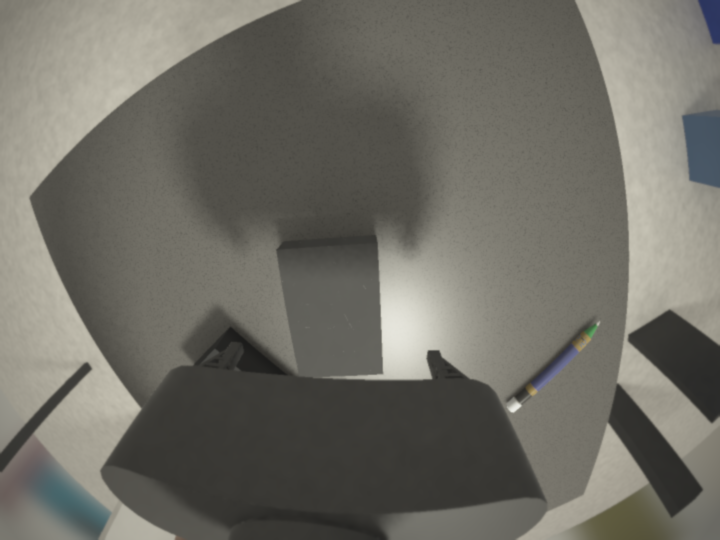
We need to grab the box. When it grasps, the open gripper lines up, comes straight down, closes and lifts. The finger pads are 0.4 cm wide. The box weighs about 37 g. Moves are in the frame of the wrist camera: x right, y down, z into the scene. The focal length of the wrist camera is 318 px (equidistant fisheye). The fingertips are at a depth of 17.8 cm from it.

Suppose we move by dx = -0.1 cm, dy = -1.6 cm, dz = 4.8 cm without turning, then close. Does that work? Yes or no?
Yes
